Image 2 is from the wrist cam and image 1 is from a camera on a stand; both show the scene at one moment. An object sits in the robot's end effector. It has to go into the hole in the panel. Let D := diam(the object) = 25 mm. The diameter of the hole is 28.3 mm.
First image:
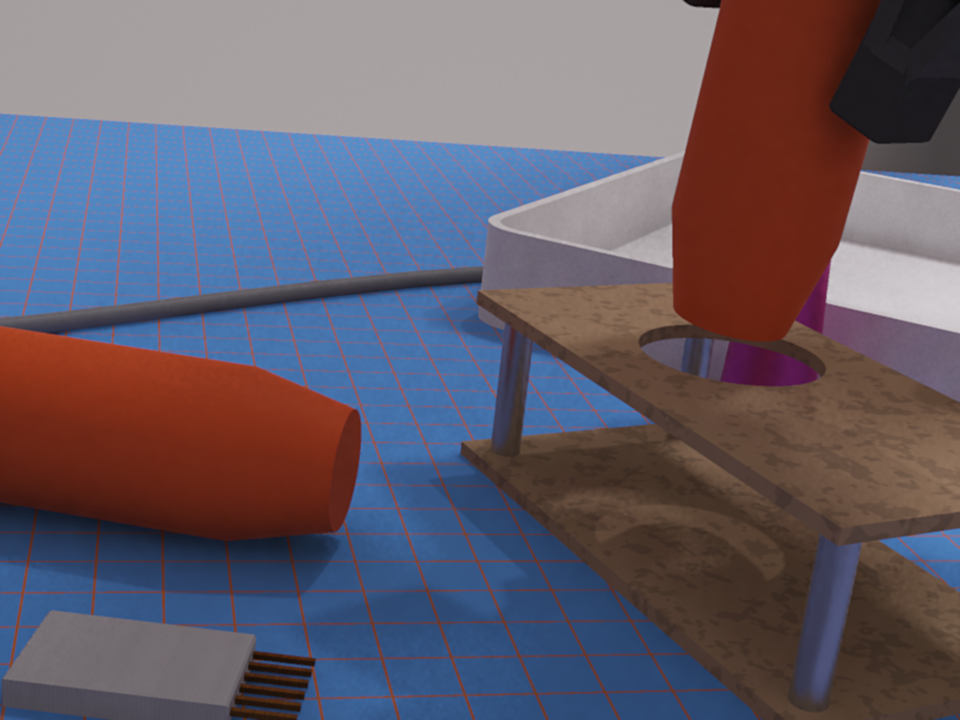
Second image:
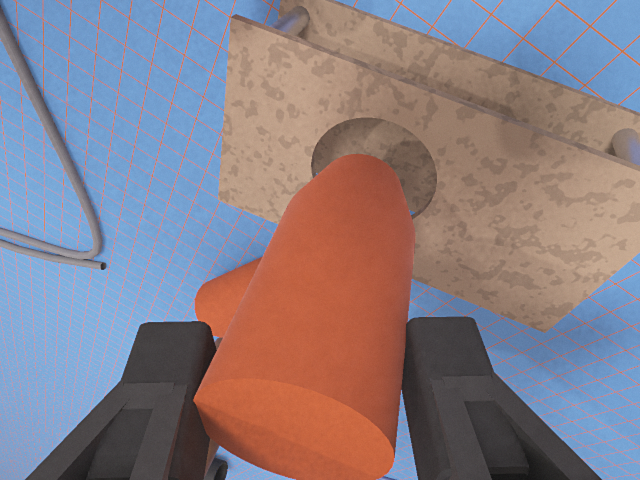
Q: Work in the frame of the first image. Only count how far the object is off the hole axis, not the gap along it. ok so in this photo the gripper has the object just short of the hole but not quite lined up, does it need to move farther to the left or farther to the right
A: farther to the right
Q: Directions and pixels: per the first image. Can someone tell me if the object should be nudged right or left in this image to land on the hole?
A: It should be nudged right.
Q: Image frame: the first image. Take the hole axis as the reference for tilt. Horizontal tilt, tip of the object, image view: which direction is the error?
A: Left
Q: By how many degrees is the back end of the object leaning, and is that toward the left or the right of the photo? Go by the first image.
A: 5°, toward the right.
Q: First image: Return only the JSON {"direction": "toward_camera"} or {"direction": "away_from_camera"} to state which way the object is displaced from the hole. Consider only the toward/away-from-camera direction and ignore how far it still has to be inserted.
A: {"direction": "away_from_camera"}
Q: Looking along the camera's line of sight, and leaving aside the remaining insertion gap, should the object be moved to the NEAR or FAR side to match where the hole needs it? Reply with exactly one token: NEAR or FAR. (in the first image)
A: NEAR
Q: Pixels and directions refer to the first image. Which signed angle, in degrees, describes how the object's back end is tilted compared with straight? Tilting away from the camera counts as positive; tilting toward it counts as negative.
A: -2°
